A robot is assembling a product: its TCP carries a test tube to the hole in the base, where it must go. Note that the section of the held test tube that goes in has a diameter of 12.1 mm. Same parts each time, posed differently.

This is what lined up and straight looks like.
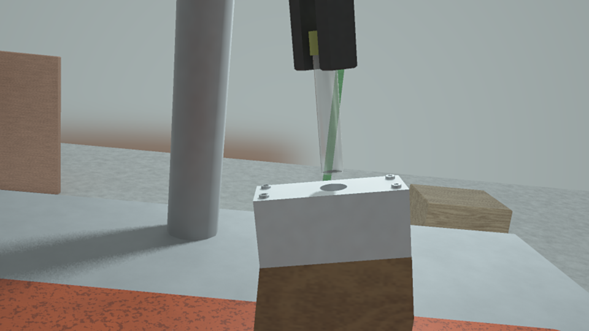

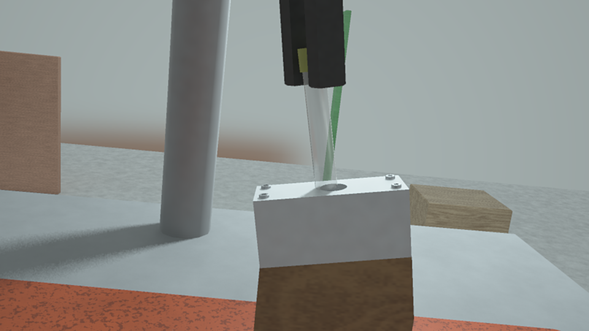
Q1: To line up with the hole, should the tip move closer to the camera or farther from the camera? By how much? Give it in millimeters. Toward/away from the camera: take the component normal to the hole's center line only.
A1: Farther, 1 mm
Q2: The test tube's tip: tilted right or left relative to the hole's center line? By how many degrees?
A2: Right, 2°
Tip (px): (326, 187)
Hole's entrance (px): (333, 187)
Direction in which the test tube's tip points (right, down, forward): [0.11, 0.97, 0.19]

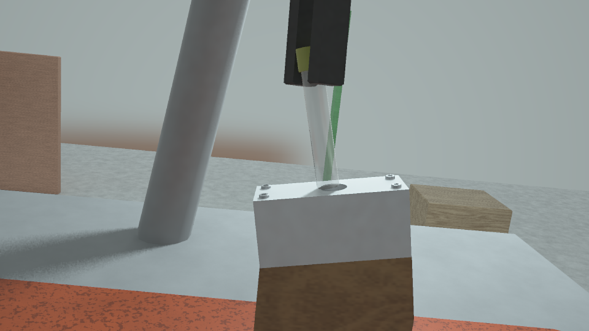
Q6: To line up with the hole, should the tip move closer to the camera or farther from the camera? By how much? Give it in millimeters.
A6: Farther, 2 mm
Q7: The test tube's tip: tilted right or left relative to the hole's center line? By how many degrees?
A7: Right, 4°
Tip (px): (328, 187)
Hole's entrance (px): (333, 187)
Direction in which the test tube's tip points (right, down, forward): [0.14, 0.98, 0.11]

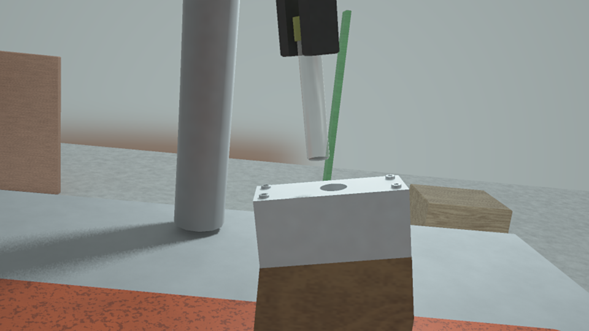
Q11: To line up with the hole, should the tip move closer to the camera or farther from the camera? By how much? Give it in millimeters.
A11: Closer, 2 mm
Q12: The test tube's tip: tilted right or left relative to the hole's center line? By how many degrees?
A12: 0°
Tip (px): (318, 158)
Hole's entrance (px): (333, 187)
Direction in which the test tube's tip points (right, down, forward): [0.09, 0.98, 0.20]

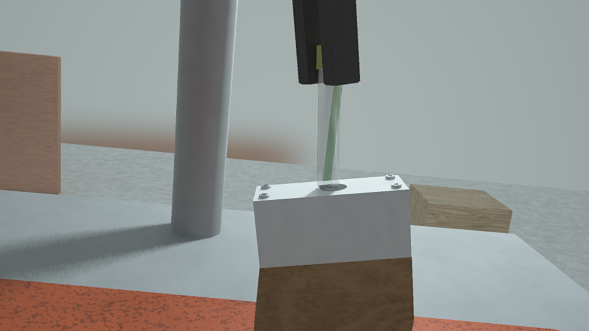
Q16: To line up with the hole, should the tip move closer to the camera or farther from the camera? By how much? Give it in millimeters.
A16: Farther, 1 mm
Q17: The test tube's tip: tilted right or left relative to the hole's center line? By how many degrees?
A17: Left, 5°
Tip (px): (327, 186)
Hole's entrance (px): (333, 187)
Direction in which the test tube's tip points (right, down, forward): [-0.01, 0.99, 0.11]

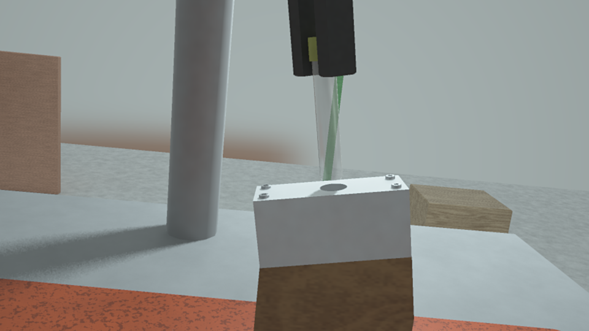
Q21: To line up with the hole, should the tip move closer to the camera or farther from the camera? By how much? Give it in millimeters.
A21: Farther, 1 mm
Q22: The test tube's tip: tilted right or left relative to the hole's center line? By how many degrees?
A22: 0°
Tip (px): (331, 178)
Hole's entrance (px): (333, 187)
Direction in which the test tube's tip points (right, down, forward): [0.08, 0.97, 0.22]
